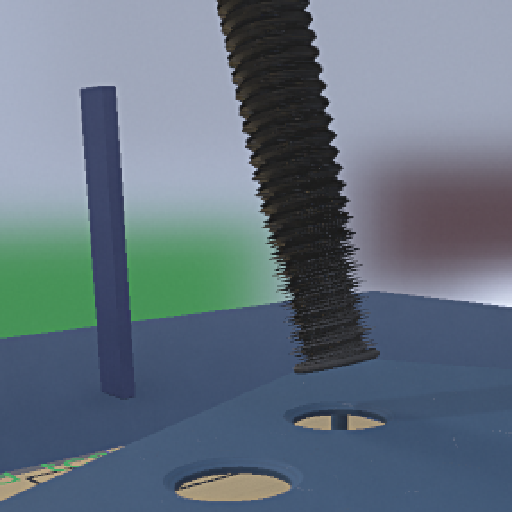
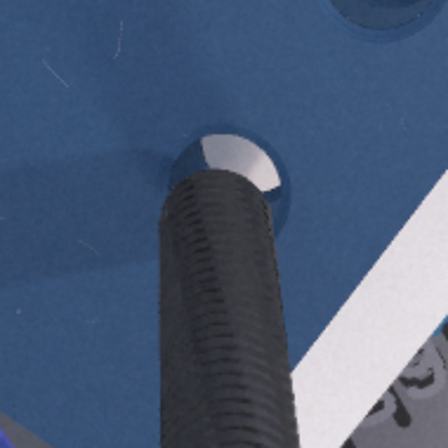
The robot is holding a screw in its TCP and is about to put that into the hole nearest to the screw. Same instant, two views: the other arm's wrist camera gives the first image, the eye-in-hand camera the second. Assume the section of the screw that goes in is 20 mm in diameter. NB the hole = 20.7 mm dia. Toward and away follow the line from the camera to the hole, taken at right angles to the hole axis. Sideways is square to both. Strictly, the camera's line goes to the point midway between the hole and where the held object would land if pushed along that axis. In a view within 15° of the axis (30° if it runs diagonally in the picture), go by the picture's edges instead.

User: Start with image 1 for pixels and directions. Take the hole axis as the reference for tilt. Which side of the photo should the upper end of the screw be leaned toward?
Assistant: The right.

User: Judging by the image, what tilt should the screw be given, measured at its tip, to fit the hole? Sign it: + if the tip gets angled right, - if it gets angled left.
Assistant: -11.3°

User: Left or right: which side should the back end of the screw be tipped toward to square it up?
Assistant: Right

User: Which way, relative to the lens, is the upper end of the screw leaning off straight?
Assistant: Away from the lens

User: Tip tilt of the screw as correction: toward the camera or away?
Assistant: As correction, the tip should be tilted 8.2° away from the camera.

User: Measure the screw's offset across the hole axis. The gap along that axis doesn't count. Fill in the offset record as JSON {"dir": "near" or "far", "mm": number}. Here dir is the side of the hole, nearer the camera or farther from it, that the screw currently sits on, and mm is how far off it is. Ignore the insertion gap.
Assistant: {"dir": "far", "mm": 1.7}
